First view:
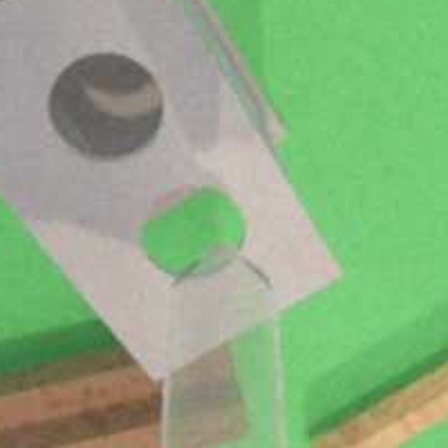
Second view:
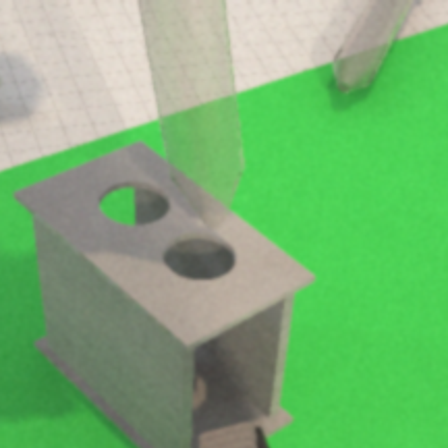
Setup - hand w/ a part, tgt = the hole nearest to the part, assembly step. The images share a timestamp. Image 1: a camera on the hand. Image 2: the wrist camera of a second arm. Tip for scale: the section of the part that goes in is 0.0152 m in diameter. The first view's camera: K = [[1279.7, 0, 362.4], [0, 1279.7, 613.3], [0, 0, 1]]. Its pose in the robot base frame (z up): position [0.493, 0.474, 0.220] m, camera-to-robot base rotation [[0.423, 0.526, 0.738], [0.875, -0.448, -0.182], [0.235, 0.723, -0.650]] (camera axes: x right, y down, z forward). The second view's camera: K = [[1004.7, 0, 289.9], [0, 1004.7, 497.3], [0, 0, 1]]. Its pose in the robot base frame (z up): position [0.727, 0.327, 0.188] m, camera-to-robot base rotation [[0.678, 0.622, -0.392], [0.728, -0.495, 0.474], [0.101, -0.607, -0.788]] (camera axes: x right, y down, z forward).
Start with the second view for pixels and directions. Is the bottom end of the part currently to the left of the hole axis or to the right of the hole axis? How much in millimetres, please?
3 mm right

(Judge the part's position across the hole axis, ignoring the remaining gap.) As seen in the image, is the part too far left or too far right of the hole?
Too far right

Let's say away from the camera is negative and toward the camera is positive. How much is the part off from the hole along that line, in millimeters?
-2 mm

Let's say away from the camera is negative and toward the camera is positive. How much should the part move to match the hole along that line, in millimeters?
+2 mm

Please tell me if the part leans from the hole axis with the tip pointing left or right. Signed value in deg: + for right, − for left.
9

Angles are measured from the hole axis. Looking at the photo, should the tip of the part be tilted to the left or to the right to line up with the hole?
To the left.

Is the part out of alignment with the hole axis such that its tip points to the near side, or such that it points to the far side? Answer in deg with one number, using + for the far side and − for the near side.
0

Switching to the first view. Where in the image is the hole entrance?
(193, 233)

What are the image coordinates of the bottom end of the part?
(222, 253)

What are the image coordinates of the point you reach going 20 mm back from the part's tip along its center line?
(223, 329)

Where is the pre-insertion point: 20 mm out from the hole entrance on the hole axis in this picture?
(214, 307)

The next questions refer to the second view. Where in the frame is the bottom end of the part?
(214, 223)

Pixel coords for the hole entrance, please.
(199, 256)

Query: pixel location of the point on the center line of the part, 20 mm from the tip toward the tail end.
(202, 140)

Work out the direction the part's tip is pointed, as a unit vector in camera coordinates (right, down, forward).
[0.06, 0.60, 0.80]

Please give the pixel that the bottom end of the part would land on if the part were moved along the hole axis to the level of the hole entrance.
(213, 252)

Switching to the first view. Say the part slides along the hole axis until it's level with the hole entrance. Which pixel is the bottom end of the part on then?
(214, 226)
